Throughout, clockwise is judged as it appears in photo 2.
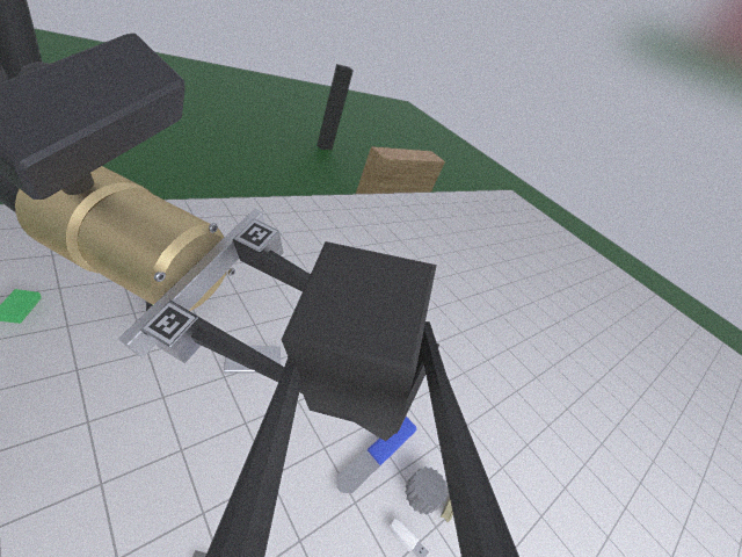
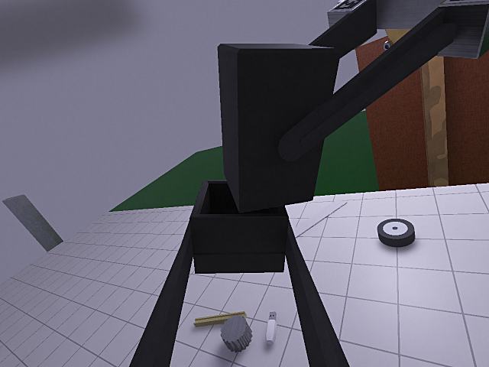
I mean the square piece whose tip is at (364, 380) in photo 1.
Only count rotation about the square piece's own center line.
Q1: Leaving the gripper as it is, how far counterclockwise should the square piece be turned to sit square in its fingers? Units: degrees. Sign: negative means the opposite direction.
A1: 15

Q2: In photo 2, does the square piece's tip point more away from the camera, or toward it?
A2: away
